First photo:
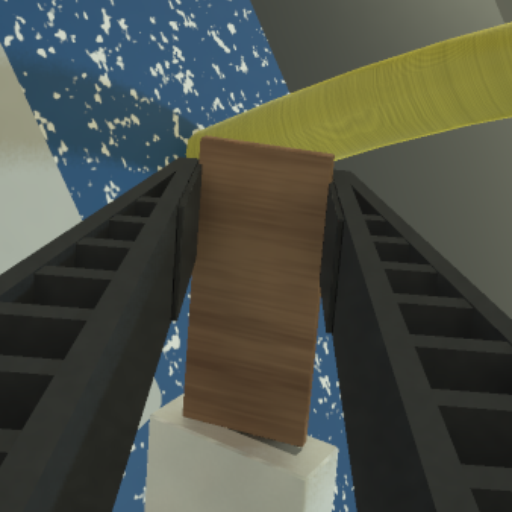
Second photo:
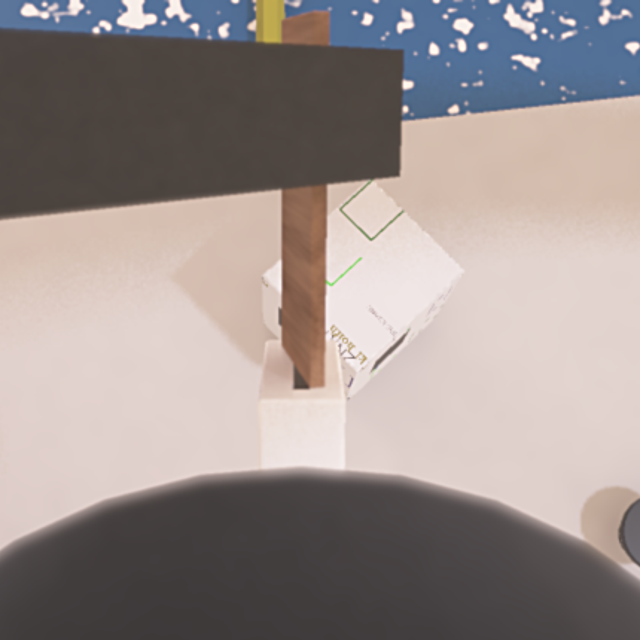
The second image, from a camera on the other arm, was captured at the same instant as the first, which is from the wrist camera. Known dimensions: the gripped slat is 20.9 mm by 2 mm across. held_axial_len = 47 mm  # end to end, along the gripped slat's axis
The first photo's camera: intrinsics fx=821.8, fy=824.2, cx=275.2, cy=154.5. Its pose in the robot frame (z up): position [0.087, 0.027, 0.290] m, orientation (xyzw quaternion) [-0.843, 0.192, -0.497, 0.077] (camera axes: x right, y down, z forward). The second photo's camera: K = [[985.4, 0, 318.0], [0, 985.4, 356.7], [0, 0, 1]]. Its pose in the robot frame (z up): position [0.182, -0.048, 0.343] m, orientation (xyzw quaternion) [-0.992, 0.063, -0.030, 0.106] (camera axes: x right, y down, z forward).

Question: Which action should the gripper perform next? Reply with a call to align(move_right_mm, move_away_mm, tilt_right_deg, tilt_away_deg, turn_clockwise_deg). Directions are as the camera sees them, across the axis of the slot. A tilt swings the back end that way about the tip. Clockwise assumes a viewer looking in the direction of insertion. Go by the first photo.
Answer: align(-0.1, 0.1, 0, 0, 12)

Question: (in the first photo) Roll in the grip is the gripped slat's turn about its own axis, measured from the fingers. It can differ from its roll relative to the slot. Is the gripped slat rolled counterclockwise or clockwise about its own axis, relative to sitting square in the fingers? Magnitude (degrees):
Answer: clockwise, 18°
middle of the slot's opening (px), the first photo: [242, 430]
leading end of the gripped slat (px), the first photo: [243, 429]
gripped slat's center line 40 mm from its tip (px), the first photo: [262, 190]
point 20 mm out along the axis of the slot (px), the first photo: [251, 314]
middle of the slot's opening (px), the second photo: [301, 366]
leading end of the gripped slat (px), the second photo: [301, 366]
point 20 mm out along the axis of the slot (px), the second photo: [302, 226]
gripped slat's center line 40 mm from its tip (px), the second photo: [303, 72]
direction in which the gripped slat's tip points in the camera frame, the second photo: [-0.01, 0.96, 0.28]
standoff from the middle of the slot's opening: 0 mm
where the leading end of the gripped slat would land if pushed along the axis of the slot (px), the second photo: [301, 367]
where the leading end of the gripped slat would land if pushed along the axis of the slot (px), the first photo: [243, 430]
